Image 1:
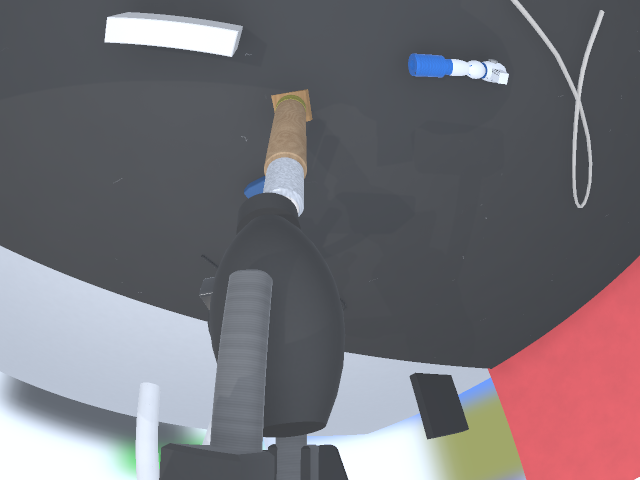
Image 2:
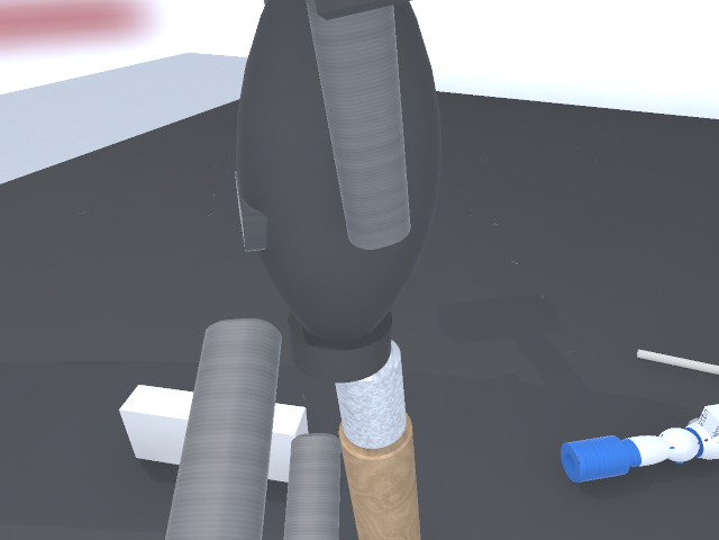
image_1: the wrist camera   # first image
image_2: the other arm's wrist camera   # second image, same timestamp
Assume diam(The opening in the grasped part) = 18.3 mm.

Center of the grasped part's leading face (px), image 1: [267, 217]
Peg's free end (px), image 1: [282, 209]
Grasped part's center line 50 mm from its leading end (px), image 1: [277, 327]
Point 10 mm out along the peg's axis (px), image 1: [281, 225]
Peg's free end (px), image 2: [364, 350]
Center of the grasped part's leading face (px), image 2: [340, 348]
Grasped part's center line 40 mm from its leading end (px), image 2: [339, 194]
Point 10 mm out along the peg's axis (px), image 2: [360, 318]
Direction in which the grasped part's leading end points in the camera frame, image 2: [-0.02, 0.86, 0.51]
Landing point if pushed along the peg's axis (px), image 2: [341, 358]
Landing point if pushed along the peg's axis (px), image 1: [268, 212]
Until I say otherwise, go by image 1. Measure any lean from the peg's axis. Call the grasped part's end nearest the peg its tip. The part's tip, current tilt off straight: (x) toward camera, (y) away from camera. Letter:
y
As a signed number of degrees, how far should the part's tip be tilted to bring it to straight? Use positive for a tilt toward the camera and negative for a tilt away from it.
+2°
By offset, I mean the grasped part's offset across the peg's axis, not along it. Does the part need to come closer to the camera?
Yes.
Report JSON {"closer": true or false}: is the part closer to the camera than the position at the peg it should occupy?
{"closer": false}
